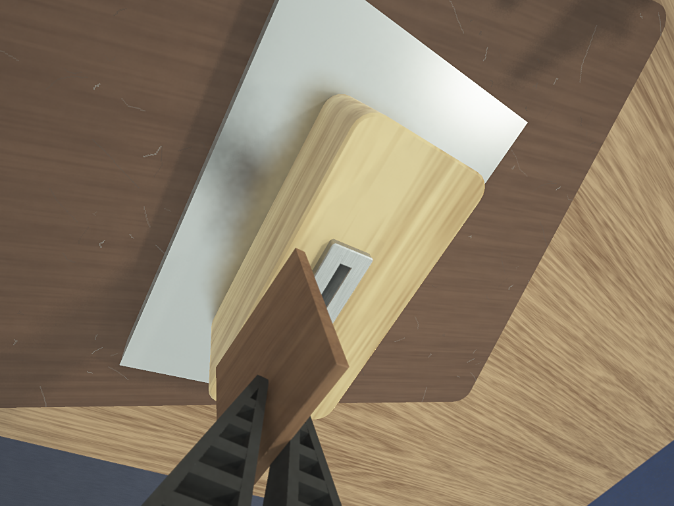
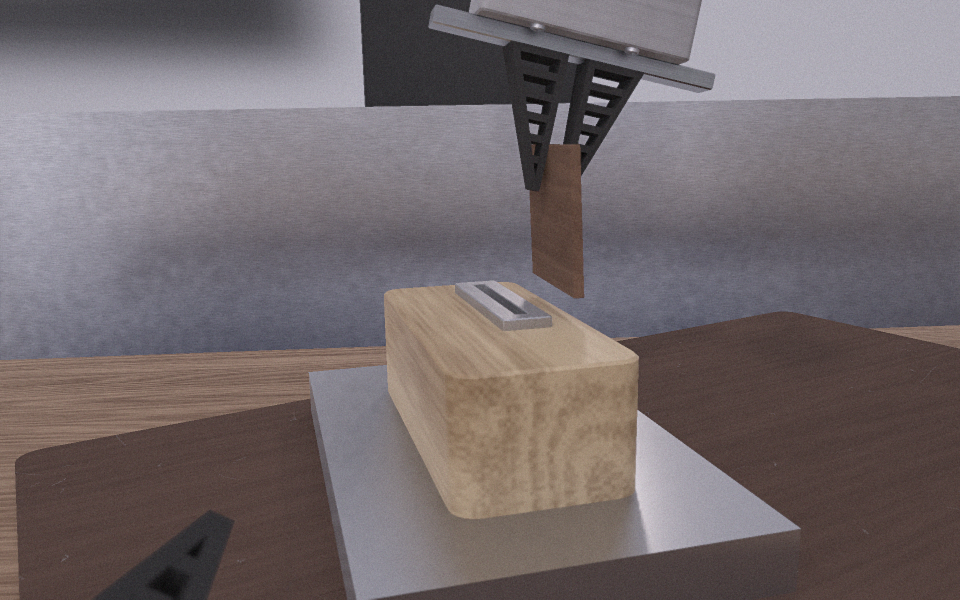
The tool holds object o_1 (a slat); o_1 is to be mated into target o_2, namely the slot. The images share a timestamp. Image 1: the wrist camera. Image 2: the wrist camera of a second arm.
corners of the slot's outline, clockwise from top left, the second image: (473,284), (484,283), (528,313), (515,314)
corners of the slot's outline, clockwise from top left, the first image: (340,264), (351,268), (281,380), (271,377)
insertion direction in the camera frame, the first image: [-0.24, -0.47, 0.85]
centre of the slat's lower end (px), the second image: (556,284)

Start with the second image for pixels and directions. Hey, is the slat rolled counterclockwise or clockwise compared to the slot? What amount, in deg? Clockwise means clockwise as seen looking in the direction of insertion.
4 degrees clockwise
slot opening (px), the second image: (498,297)
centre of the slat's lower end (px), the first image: (258,312)
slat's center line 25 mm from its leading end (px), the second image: (553,216)
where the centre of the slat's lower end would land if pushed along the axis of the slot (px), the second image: (556,294)
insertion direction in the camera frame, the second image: [0.02, 0.98, 0.22]
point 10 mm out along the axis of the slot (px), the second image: (498,270)

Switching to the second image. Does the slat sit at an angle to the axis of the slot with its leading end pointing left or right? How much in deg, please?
2 degrees right

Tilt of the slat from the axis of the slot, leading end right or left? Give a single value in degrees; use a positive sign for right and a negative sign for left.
2
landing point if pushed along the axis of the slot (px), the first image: (257,305)
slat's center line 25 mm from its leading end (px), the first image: (266,366)

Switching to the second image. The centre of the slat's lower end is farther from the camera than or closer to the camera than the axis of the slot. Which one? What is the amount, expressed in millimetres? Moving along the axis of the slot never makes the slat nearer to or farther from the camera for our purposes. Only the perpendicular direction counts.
5.0 mm farther

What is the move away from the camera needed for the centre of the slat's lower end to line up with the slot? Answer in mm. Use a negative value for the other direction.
-5.0
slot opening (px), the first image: (309,325)
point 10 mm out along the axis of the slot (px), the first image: (314,344)

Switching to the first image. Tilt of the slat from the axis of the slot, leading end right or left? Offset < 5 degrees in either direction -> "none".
none

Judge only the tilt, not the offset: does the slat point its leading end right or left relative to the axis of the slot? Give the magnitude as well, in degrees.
1 degree left

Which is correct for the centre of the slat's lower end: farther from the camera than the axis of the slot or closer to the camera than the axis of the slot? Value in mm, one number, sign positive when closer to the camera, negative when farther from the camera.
14.0

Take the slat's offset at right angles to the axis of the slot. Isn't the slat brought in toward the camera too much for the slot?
Yes
